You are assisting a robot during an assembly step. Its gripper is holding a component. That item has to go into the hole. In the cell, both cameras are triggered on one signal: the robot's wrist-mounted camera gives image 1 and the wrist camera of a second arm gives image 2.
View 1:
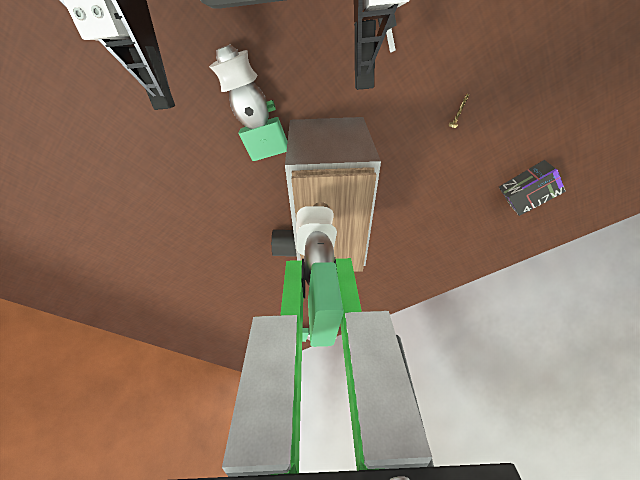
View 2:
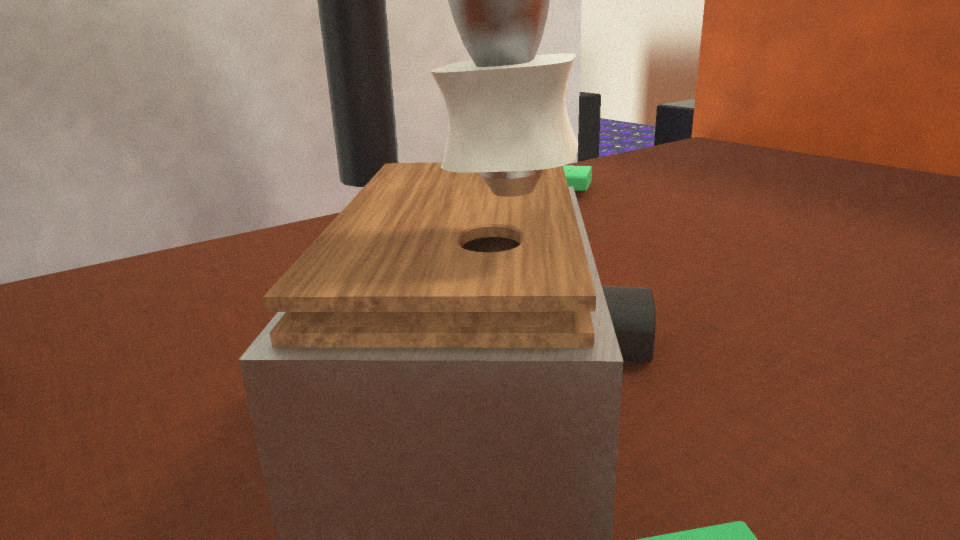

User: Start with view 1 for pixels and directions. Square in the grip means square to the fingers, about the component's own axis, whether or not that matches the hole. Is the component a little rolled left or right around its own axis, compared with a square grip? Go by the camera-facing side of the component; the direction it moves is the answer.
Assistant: right
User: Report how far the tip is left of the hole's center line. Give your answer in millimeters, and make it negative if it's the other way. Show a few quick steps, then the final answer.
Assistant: Tip at (313, 216), hole at (320, 211)
Gap along the axis ≈ 11.5 mm
Pushed straight in, it lands at (313, 206)
Its miss has a component of 7.1 px left
Scale that way ≈ 1.41 px/mm
Offset = 7.1 / 1.41 = 5.0 mm
So: 5.0
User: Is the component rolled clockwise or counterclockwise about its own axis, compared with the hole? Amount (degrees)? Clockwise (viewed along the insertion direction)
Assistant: clockwise, 7 degrees
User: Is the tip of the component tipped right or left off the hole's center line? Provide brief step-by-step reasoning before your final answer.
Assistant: Tip at (313, 216)
50 mm back along its center line: (320, 276)
If it were straight, that would be at (315, 276)
The difference has a component of 4.6 px right
At about 1.86 px/mm, that's 4.6 / 1.86 = 2.5 mm
Its tail end leans asin(2.5 / 50) = 3° that way, so its tip points left
So: left
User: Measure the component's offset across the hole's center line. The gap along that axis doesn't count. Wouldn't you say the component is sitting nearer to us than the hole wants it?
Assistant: Yes
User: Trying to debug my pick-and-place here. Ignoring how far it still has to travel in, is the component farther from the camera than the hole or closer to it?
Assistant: Closer
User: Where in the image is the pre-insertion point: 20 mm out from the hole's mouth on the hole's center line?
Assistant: (321, 230)
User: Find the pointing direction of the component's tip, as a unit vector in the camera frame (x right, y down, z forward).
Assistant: [-0.08, -0.70, 0.71]
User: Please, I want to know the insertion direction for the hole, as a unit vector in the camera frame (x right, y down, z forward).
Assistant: [-0.04, -0.70, 0.71]
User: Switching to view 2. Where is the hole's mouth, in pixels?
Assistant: (490, 237)
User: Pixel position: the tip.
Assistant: (514, 189)
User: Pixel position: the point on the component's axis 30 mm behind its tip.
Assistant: (503, 18)
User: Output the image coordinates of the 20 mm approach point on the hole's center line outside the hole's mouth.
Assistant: (487, 139)
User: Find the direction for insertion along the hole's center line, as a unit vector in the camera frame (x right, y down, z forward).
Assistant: [0.03, 0.92, 0.38]
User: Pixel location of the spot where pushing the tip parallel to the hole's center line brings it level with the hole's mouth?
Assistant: (515, 246)
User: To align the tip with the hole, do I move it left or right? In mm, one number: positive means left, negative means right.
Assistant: 4.9
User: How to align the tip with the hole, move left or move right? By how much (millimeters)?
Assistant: left, 4.9 mm
